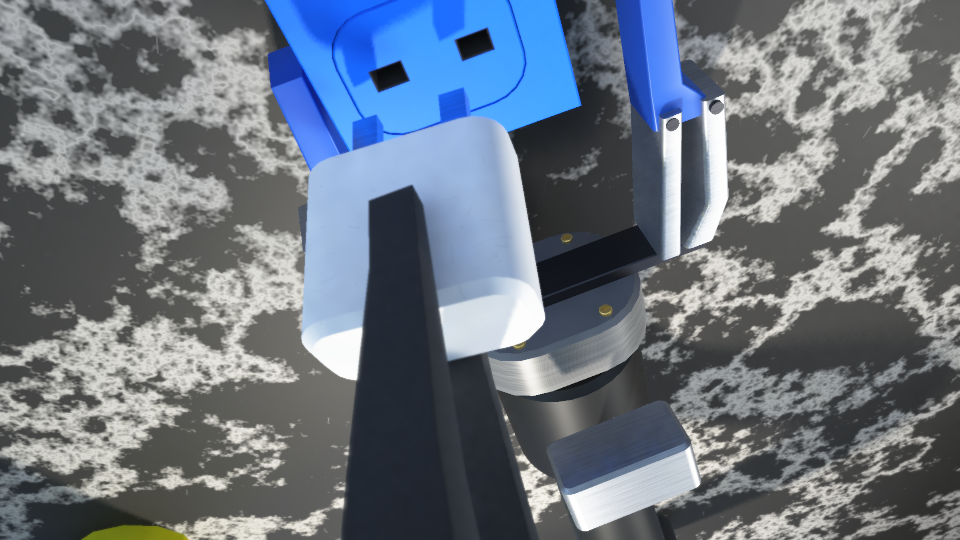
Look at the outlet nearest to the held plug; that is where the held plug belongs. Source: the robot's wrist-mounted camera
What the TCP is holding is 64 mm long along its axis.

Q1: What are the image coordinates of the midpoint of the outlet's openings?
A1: (431, 60)
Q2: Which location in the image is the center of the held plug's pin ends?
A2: (410, 109)
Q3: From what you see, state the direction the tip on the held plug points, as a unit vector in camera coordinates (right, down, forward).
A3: [-0.10, -0.82, 0.57]
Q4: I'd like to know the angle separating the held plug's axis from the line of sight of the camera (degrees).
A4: 43
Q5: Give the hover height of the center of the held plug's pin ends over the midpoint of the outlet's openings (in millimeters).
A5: 8.2
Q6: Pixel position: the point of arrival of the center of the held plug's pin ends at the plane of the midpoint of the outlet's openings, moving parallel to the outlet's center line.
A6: (406, 91)
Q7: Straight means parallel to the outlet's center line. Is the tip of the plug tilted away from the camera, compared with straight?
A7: No
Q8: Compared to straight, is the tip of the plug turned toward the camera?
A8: Yes
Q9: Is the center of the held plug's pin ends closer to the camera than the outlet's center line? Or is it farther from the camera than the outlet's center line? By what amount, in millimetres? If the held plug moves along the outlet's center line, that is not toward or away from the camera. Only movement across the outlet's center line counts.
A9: 6.8 mm farther
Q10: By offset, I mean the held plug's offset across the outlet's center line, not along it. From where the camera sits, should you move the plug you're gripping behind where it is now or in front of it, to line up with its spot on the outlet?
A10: In front
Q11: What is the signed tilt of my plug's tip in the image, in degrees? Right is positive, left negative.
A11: 5°
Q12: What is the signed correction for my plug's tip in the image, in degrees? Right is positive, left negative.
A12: -5°
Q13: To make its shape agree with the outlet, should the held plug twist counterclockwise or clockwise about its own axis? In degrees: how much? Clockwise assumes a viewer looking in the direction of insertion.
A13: 1° clockwise
